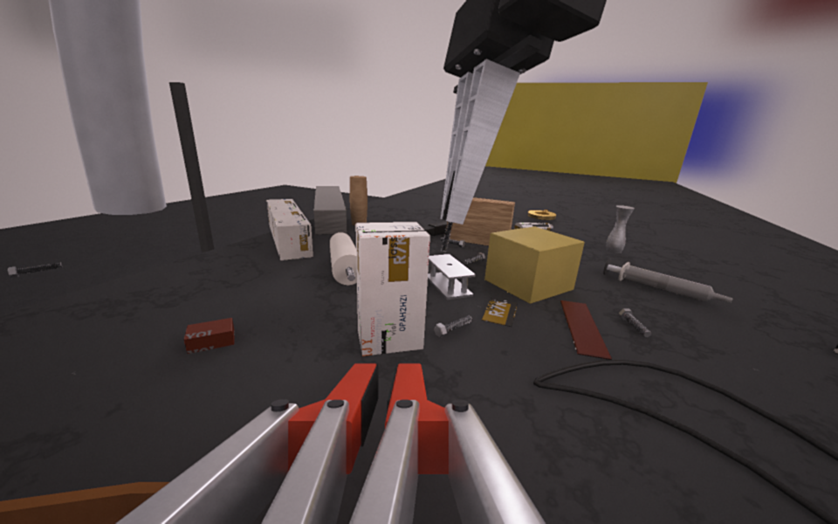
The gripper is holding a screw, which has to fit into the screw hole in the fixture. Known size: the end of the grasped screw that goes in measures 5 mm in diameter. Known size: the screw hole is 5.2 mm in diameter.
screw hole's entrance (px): (449, 264)
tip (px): (443, 251)
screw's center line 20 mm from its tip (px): (449, 227)
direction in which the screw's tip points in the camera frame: [-0.23, 0.96, 0.16]
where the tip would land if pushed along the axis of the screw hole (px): (442, 264)
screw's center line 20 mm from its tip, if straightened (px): (445, 227)
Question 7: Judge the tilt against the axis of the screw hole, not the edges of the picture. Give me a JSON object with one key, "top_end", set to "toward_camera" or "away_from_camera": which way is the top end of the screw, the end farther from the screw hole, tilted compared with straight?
{"top_end": "away_from_camera"}
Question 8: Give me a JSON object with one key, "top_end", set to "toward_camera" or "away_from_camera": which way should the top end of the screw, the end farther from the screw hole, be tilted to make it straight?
{"top_end": "toward_camera"}
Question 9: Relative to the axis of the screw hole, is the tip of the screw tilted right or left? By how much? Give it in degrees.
left, 9°
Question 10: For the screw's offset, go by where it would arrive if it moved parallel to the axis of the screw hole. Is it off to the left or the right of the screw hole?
left
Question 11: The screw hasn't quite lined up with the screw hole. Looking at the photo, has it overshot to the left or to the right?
It has overshot to the left.
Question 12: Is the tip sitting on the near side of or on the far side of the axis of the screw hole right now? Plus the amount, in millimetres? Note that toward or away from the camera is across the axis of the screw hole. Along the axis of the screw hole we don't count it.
Unclear from this view: somewhere between 6.0 mm to the near side and 4.0 mm to the far side. A closer look or another angle would help.
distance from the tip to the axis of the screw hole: 6.1 mm
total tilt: 15°
